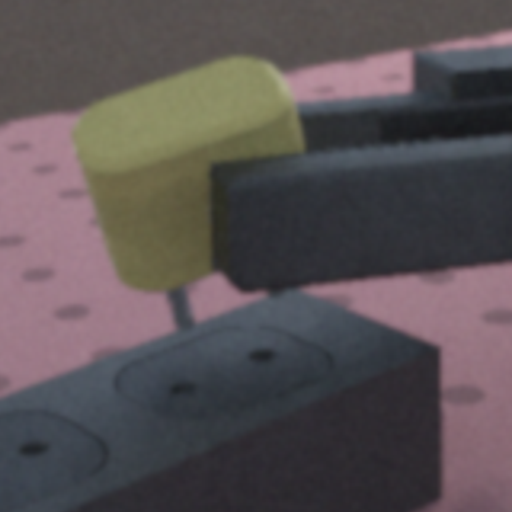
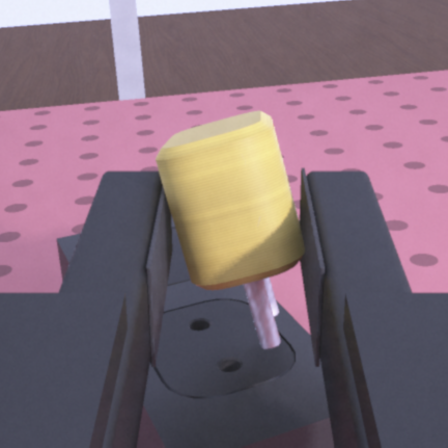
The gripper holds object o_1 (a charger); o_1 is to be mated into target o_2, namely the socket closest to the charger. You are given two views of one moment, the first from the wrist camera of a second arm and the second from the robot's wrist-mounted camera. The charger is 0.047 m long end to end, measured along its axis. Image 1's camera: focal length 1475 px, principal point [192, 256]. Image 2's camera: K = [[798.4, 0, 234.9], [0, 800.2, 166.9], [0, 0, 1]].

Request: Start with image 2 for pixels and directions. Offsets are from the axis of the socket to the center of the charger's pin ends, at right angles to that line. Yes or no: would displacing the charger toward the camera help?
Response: No
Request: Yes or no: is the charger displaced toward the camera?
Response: Yes
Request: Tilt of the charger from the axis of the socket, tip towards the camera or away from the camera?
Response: Towards
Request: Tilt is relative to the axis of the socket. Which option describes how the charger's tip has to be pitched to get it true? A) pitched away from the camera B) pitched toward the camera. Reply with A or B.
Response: A
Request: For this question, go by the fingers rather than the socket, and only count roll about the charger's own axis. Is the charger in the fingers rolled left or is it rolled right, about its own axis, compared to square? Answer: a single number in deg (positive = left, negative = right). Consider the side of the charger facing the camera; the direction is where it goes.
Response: 2.1
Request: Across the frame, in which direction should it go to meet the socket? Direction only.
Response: left
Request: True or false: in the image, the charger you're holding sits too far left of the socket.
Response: False
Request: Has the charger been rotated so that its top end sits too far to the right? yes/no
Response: no
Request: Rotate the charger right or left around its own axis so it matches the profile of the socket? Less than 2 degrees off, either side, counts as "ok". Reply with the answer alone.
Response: Right
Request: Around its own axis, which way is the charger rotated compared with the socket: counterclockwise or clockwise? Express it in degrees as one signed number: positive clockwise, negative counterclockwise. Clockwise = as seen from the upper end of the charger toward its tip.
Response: 23.2
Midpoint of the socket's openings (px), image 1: [223, 370]
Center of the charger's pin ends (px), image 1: [231, 308]
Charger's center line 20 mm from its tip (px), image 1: [210, 227]
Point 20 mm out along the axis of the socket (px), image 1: [216, 272]
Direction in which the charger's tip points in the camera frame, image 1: [0.21, 0.78, 0.58]
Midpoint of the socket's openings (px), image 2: [213, 343]
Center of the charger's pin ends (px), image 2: [270, 330]
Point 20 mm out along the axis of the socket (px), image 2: [208, 267]
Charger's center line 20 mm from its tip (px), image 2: [247, 246]
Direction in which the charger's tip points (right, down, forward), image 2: [0.27, 0.95, 0.14]
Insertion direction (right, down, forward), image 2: [0.05, 0.94, 0.35]
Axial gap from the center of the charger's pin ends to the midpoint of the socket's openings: 6.3 mm
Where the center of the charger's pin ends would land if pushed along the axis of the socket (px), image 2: [272, 354]
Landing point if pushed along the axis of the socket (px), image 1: [233, 338]
